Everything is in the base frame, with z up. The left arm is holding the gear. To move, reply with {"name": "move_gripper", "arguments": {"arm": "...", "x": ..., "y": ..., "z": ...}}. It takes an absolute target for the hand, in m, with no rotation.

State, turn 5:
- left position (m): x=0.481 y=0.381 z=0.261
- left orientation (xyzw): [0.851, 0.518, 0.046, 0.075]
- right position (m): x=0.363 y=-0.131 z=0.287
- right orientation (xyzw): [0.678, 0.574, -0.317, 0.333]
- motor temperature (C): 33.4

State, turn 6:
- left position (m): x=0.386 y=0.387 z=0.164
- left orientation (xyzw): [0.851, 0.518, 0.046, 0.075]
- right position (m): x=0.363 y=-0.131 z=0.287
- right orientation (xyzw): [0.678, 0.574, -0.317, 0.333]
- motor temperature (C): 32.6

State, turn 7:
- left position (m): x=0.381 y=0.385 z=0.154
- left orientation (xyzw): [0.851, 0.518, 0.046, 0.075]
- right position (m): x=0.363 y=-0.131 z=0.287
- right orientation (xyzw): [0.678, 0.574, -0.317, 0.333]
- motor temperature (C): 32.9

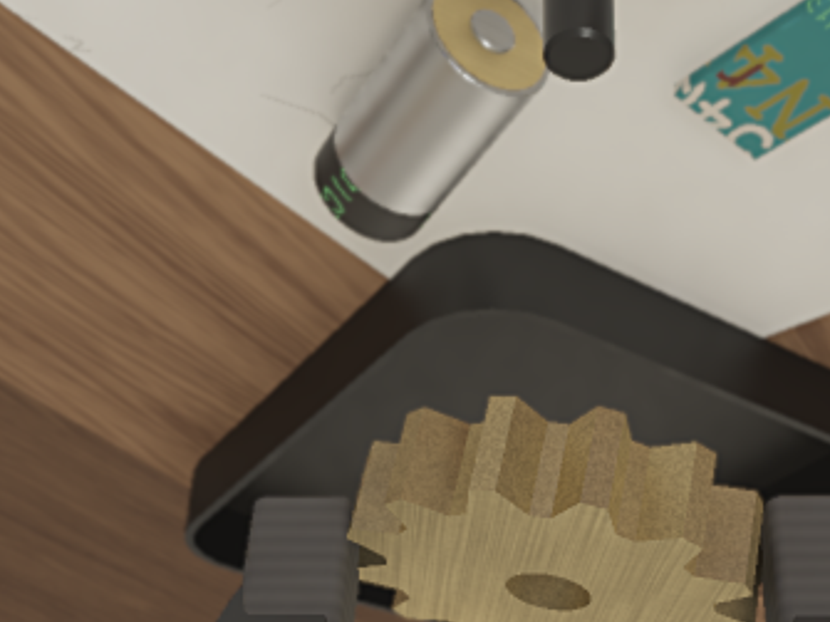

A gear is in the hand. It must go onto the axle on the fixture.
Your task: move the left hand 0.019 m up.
{"name": "move_gripper", "arguments": {"arm": "left", "x": 0.381, "y": 0.385, "z": 0.173}}

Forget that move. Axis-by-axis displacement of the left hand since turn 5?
x=-0.100 y=0.004 z=-0.107

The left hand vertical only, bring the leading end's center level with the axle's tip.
{"name": "move_gripper", "arguments": {"arm": "left", "x": 0.381, "y": 0.385, "z": 0.104}}
